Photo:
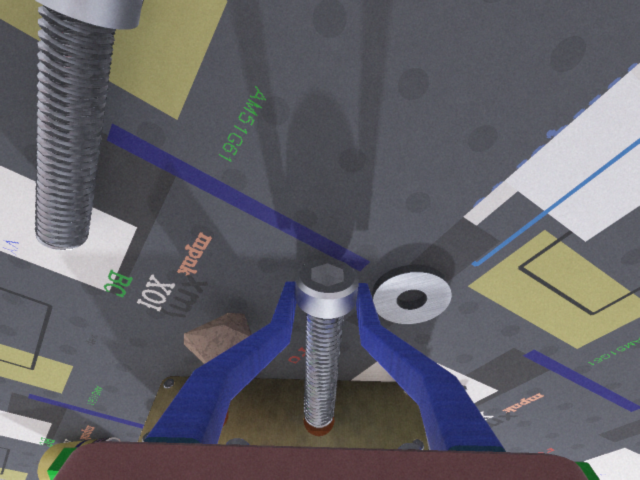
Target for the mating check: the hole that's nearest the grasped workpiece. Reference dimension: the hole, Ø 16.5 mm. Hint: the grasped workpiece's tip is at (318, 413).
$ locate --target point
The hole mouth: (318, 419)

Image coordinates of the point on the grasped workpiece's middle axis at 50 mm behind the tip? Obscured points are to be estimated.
(322, 348)

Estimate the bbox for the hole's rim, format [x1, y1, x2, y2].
[303, 404, 334, 436]

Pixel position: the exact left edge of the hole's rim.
(303, 419)

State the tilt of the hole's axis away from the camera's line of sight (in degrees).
24°

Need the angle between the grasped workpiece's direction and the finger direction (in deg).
81°

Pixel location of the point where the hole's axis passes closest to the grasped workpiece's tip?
(318, 413)

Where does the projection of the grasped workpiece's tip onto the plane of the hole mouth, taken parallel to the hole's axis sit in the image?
(318, 419)

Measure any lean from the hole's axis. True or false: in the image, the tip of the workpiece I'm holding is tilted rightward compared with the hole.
False

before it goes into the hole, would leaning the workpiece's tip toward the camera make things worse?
yes

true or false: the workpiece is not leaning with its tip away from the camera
true
